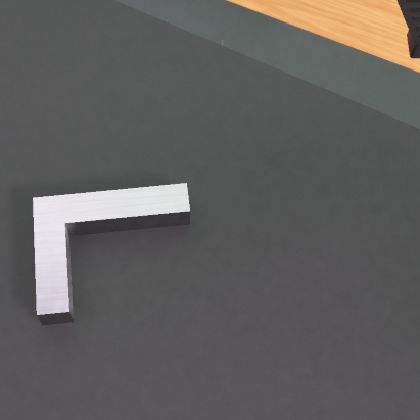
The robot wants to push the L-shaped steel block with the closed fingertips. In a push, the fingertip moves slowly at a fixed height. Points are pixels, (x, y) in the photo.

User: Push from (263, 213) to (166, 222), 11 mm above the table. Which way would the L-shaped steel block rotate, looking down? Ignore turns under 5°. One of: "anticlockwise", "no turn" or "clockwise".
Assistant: no turn
